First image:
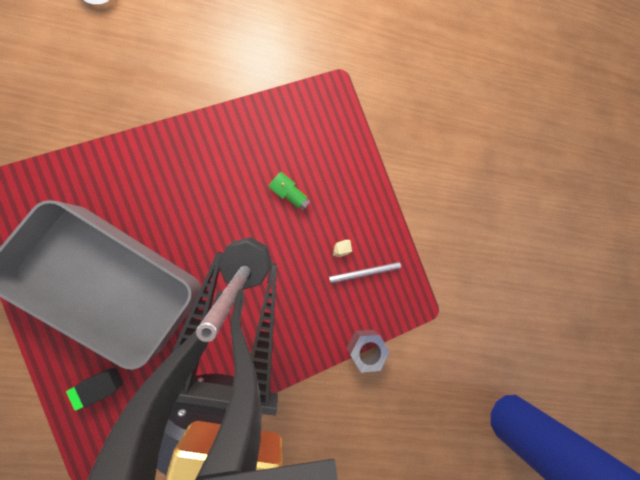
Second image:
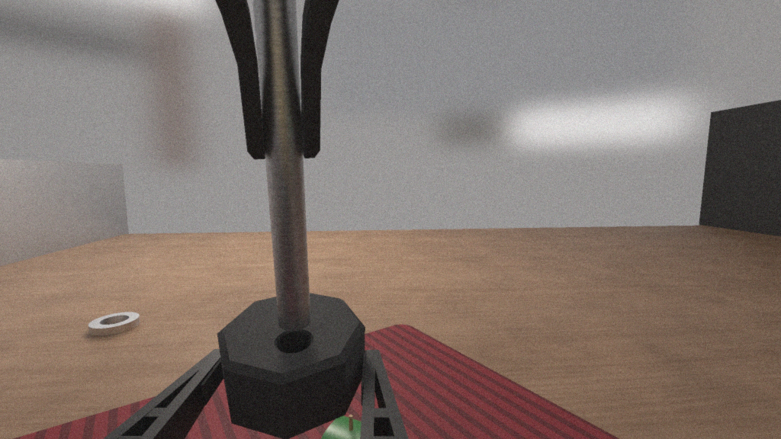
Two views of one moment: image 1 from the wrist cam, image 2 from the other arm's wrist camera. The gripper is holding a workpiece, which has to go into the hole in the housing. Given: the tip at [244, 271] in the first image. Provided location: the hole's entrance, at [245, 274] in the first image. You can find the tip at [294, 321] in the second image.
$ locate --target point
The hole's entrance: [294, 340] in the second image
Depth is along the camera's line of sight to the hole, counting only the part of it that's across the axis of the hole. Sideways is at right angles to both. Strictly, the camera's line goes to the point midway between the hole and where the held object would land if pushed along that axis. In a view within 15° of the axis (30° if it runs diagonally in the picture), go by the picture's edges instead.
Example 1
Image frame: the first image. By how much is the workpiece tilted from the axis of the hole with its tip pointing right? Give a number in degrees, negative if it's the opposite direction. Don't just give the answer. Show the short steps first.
Tip at [244, 271]
50 mm back along its center line: [228, 297]
If it were straight, that would be at [228, 297]
The difference has a component of 0.0 px left
At about 1.95 px/mm, that's 0.0 / 1.95 = 0.0 mm
Its back end leans asin(0.0 / 50) = 0° that way
Final answer: 0
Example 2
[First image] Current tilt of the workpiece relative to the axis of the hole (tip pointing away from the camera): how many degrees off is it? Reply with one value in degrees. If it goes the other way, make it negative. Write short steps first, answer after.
Tip at [244, 271]
50 mm back along its center line: [228, 297]
If it were straight, that would be at [228, 297]
The difference has a component of 0.0 px toward the camera
At about 1.85 px/mm, that's 0.0 / 1.85 = 0.0 mm
Its back end leans asin(0.0 / 50) = 0° that way
Final answer: 0
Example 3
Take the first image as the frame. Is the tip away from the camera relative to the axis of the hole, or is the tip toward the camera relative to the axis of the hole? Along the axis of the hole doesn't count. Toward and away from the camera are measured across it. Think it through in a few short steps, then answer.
The first image: tip at [244, 271], hole at [245, 274]
The second image: tip at [294, 321], hole at [294, 340]
Let g be the gap along the axis, d the offset away from the first image's camera, and s the offset to the right in the first image
s ≈ -1.4 mm
In the first image it looks -1.9 mm out along the axis: 0.33 g + 0.94 d + 0.01 s = -1.9
In the second image it looks 4.4 mm out along the axis: 0.8 g - 0.5 d - 0.33 s = 4.4
Solving: g = 3.0 mm, d = -3.1 mm
Final answer: Toward
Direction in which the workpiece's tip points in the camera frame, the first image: [-0.11, -0.16, 0.98]
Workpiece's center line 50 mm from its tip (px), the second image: [281, 111]
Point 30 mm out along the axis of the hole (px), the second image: [286, 224]
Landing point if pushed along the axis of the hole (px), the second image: [295, 331]
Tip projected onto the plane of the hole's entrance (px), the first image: [245, 270]
